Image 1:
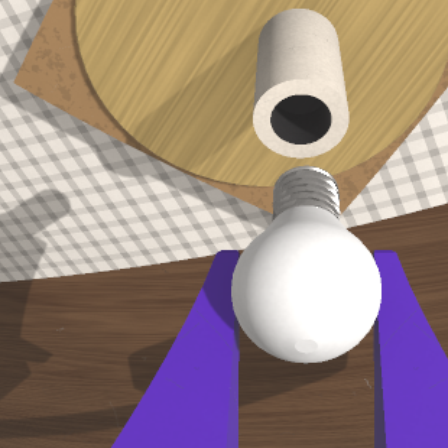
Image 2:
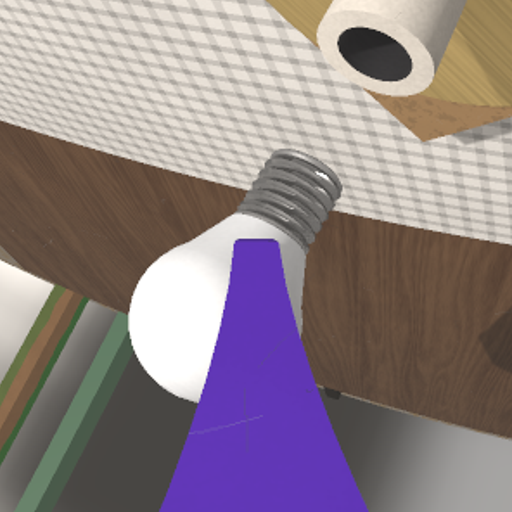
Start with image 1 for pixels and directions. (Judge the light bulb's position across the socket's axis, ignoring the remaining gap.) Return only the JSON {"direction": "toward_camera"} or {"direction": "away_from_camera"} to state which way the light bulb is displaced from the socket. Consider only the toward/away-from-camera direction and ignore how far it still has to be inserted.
{"direction": "toward_camera"}
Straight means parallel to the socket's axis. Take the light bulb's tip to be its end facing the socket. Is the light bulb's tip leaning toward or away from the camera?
It's leaning away from the camera.
